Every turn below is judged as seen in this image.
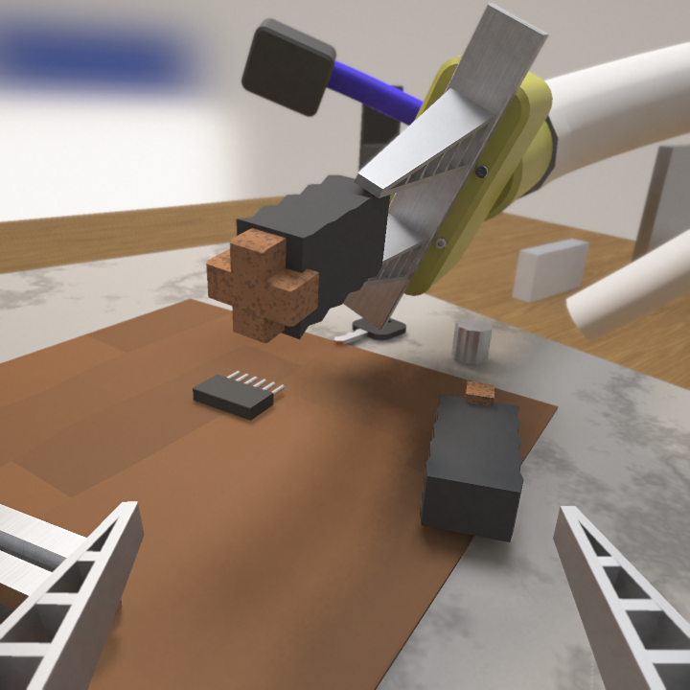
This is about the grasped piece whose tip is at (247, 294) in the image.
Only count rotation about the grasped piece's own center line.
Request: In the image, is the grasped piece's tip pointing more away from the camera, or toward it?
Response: toward
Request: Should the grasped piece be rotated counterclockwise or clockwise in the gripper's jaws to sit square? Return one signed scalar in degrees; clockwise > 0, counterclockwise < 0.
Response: 19
